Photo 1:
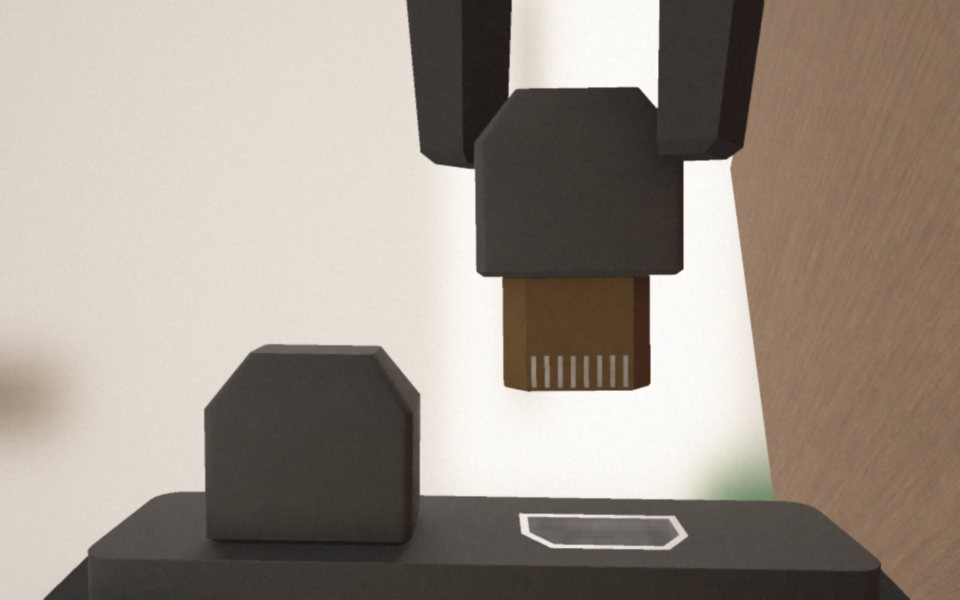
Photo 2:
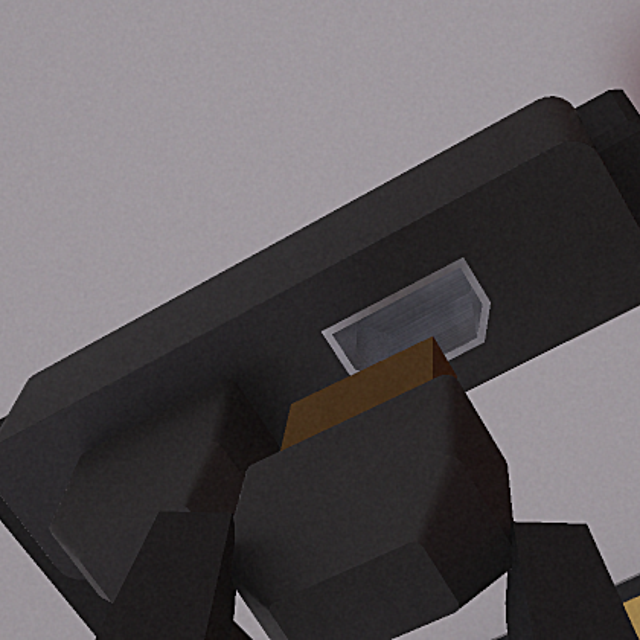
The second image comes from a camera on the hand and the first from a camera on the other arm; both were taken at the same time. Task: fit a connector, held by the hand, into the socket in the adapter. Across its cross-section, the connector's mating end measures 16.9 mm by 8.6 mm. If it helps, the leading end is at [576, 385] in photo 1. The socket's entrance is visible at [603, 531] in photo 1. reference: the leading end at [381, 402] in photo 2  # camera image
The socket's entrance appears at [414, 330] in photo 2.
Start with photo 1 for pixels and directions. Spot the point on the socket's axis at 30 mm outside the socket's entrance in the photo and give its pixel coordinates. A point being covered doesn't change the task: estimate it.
[610, 272]
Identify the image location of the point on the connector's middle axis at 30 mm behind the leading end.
[574, 125]
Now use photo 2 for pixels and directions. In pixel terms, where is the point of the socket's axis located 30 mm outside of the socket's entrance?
[420, 471]
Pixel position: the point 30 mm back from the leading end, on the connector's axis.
[365, 580]
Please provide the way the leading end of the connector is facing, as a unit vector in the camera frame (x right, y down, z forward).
[0.08, -0.32, 0.95]
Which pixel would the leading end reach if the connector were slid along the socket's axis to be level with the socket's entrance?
[382, 331]
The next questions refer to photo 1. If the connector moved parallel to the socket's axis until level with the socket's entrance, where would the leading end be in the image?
[573, 525]
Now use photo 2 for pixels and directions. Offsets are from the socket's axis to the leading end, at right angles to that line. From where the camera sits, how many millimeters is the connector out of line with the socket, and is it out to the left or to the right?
3.8 mm, to the left
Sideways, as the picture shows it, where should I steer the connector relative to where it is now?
Further right
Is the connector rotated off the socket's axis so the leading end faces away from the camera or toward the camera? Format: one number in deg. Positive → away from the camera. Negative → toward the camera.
0.9
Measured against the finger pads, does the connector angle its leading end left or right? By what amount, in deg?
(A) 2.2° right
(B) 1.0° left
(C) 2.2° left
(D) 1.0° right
A
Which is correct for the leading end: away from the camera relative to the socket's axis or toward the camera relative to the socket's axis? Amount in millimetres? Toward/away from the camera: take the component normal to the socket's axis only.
0.0 mm
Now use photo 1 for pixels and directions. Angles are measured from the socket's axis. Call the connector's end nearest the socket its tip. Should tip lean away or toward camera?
away
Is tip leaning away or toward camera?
toward
